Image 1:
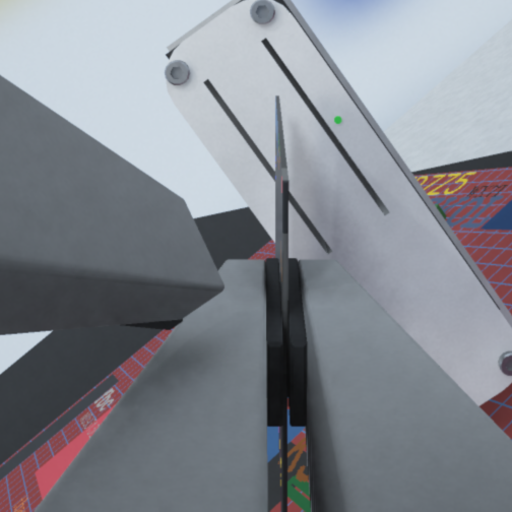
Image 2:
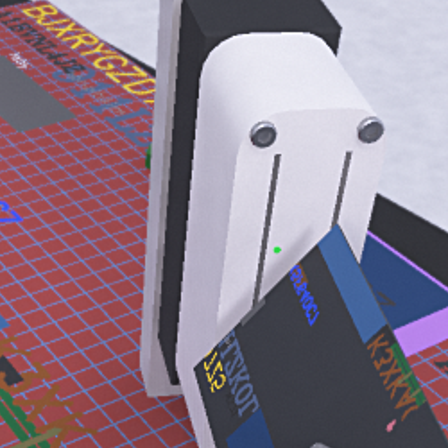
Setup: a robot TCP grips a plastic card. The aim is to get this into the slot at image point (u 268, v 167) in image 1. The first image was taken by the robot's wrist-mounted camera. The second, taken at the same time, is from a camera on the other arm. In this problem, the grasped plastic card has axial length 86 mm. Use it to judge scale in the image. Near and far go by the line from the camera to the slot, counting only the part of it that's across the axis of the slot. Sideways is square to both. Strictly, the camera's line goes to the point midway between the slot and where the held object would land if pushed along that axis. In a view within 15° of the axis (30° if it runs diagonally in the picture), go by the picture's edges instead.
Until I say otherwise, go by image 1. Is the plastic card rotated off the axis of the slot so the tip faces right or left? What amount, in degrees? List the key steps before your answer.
Tip at (277, 205)
50 mm back along its center line: (280, 275)
If it were straight, that would be at (278, 268)
The difference has a component of 2.7 px right
At about 5.34 px/mm, that's 2.7 / 5.34 = 0.5 mm
Its rear end leans asin(0.5 / 50) = 1° that way, so its tip points left
Final answer: Left, 1 degree
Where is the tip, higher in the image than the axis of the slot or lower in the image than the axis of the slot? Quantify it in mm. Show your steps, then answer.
Tip at (277, 205), slot at (268, 167)
Gap along the axis ≈ 11.6 mm
Pushed straight in, it lands at (276, 194)
Its miss has a component of 26.9 px down in the image
Scale that way ≈ 3.85 px/mm
Offset = 26.9 / 3.85 = 7.0 mm
Final answer: Lower, 7.0 mm
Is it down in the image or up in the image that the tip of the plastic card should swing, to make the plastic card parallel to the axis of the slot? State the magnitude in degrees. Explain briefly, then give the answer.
Tip at (277, 205)
50 mm back along its center line: (280, 275)
If it were straight, that would be at (278, 268)
The difference has a component of 7.1 px down in the image
At about 5.16 px/mm, that's 7.1 / 5.16 = 1.4 mm
Its rear end leans asin(1.4 / 50) = 2° that way, so its tip points up in the image
Final answer: Down, 2 degrees
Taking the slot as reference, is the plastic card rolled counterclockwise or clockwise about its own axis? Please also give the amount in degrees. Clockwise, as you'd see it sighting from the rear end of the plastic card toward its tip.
Clockwise, 35 degrees
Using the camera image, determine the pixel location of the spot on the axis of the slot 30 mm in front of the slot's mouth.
(268, 194)
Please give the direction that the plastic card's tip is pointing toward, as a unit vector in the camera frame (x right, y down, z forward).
[0.00, -0.17, 0.99]
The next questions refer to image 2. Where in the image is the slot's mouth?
(263, 250)
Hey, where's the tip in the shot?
(262, 299)
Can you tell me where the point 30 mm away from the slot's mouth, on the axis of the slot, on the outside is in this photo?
(295, 322)
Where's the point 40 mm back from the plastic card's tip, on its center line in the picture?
(304, 411)
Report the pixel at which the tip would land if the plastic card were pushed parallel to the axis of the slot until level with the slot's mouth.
(251, 272)
